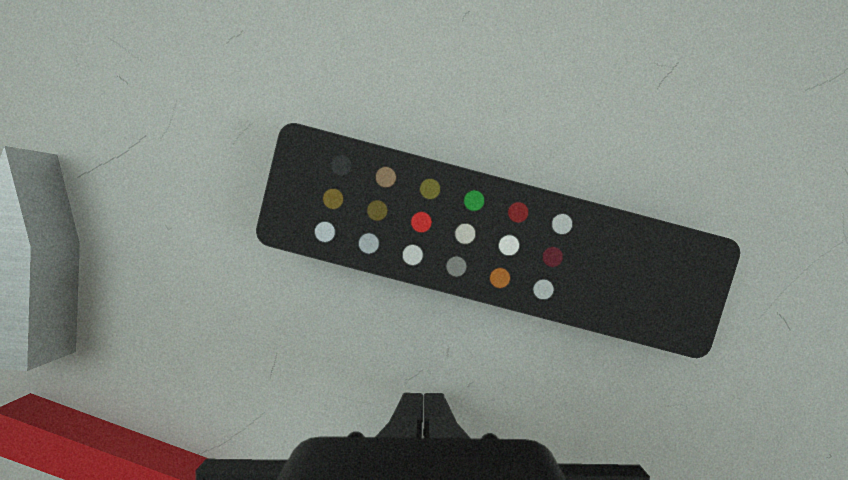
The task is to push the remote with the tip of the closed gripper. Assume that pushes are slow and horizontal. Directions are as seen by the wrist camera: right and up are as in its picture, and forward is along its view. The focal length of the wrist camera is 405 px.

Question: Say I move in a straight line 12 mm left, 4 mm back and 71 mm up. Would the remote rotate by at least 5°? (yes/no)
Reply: yes

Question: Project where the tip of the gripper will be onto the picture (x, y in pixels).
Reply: (390, 213)

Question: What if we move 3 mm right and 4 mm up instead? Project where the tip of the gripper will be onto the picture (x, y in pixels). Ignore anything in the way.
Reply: (430, 391)
